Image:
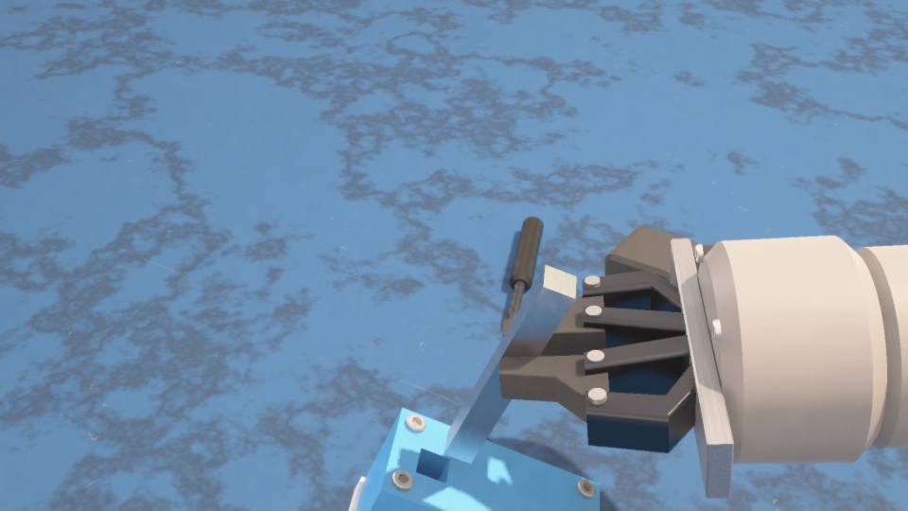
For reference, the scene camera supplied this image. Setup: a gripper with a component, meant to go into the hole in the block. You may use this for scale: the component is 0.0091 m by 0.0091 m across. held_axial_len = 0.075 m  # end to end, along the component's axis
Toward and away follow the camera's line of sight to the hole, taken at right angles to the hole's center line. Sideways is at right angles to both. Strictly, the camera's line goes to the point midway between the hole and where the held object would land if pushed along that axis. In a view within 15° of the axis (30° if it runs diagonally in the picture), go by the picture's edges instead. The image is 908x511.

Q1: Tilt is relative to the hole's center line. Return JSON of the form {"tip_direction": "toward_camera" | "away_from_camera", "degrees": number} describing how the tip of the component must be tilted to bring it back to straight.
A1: {"tip_direction": "toward_camera", "degrees": 3.5}
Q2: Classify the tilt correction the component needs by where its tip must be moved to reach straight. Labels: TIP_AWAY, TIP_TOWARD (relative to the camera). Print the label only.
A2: TIP_TOWARD
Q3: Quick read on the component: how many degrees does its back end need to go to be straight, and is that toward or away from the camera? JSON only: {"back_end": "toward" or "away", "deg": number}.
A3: {"back_end": "away", "deg": 3.5}
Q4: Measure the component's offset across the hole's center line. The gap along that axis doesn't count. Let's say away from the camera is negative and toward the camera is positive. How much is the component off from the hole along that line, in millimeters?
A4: -2.3 mm
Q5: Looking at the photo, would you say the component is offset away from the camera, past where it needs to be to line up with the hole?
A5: Yes
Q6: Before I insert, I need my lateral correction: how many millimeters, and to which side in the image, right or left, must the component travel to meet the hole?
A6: 4.1 mm, left
